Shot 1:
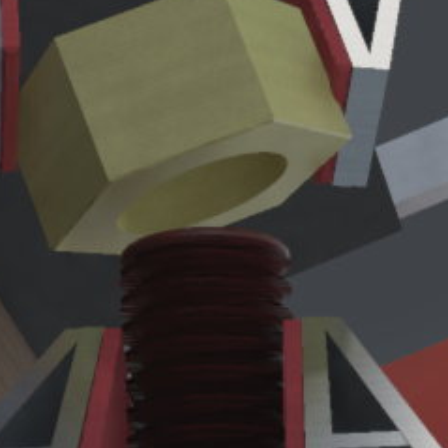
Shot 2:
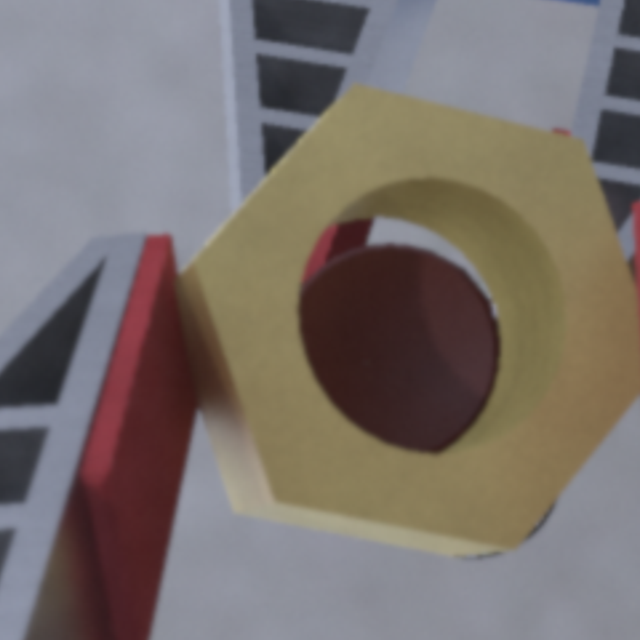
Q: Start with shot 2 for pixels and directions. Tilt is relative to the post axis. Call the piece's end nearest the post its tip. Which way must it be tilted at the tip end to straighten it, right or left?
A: right
